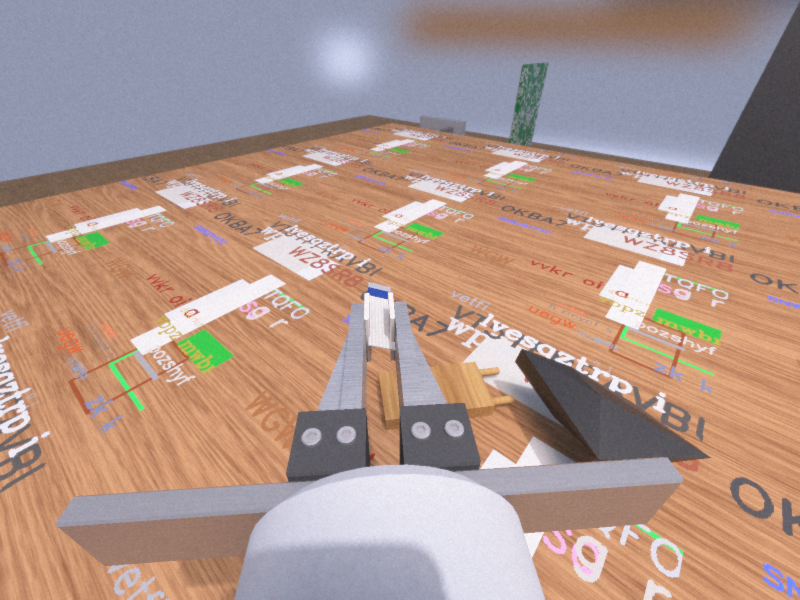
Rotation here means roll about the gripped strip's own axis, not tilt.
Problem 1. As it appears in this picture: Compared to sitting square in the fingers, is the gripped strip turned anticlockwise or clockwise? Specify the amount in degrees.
clockwise, 18.3 degrees
